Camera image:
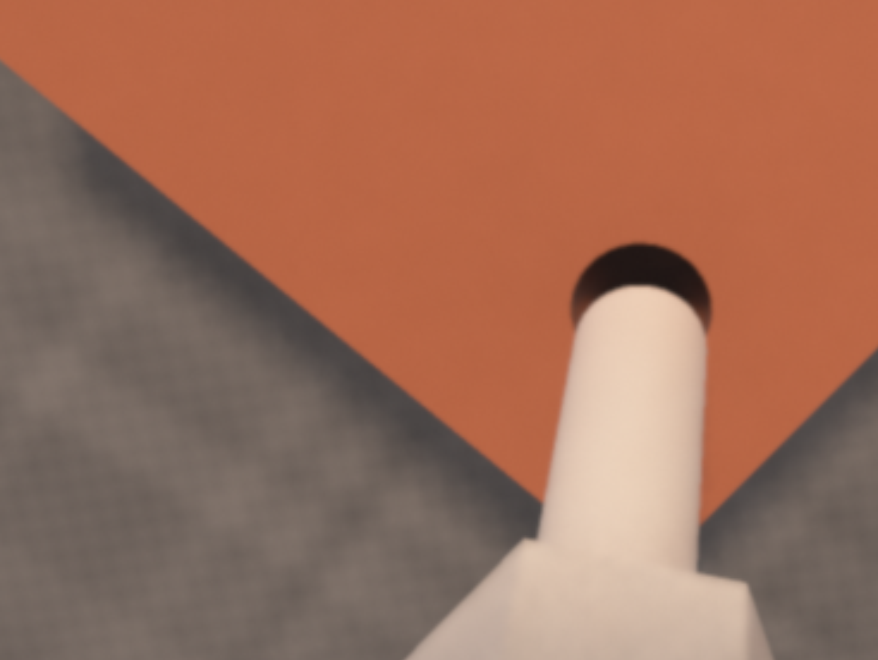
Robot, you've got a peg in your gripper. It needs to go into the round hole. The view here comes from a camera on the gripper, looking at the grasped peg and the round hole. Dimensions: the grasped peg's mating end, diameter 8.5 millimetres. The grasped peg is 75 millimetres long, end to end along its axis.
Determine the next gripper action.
It's lined up and straight, so guide it straight in.
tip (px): (640, 348)
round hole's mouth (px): (641, 309)
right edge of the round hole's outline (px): (711, 317)
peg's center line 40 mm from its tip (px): (605, 650)
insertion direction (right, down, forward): [-0.03, -0.32, 0.95]
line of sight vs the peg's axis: 22°
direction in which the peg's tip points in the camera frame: [-0.02, -0.32, 0.95]
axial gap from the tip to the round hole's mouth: 8 mm
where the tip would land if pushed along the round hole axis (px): (645, 305)
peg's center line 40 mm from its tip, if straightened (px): (607, 648)
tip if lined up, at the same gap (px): (636, 352)
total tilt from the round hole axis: 0°
